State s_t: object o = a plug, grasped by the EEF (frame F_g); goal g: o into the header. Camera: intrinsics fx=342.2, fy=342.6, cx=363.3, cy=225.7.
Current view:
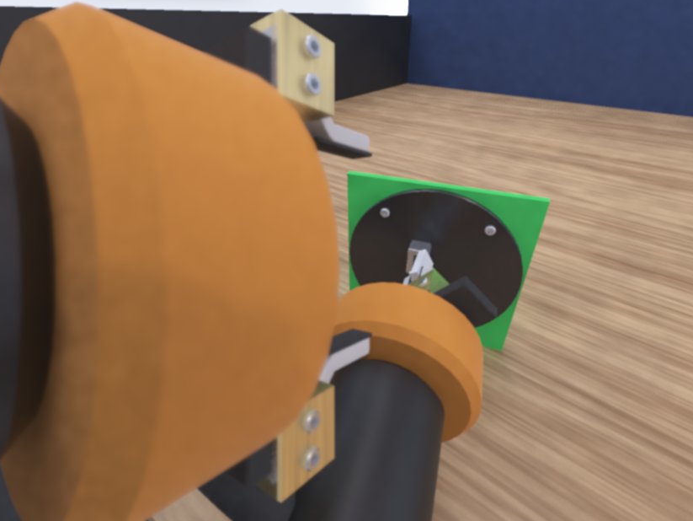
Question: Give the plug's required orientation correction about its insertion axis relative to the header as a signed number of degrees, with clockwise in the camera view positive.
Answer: 31°

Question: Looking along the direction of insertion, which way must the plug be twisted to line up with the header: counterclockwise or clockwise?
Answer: clockwise

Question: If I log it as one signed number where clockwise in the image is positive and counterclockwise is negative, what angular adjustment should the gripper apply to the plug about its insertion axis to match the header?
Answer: 31°

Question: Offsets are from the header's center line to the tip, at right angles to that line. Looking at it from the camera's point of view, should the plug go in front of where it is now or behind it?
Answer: behind

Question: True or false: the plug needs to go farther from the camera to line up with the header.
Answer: True

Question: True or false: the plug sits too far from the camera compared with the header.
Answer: False

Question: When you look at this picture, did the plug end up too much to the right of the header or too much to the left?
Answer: right

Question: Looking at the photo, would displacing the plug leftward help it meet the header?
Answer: Yes

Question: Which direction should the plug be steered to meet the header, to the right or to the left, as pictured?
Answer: It should be steered to the left.

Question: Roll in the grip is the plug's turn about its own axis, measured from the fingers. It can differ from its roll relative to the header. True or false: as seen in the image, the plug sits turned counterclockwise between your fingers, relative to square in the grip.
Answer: False

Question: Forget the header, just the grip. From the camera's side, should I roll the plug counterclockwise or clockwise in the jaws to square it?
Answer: counterclockwise
